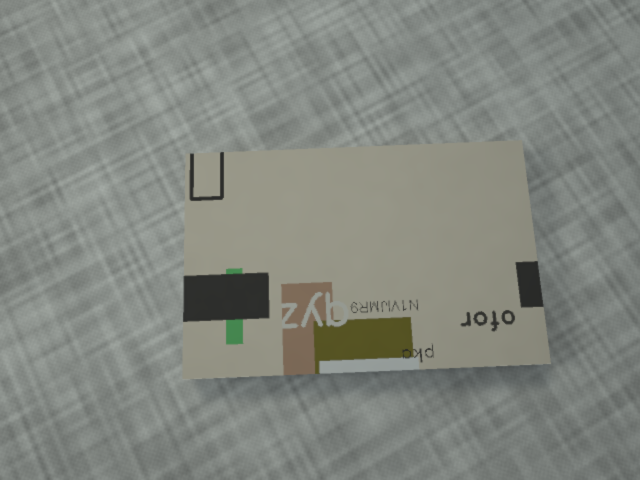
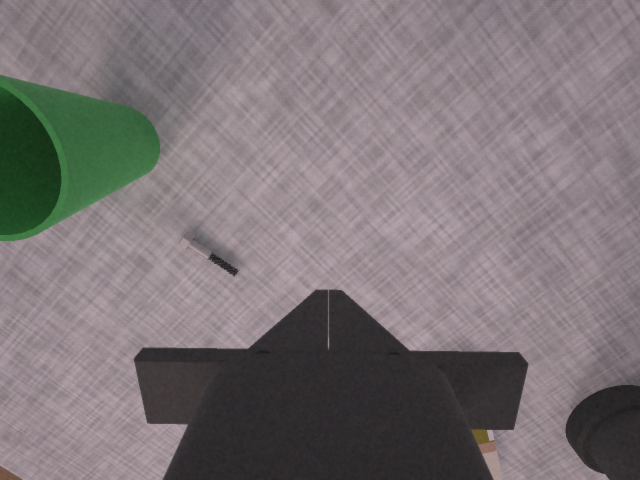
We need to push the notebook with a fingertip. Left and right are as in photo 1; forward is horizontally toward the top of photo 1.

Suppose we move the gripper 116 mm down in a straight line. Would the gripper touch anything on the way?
No.
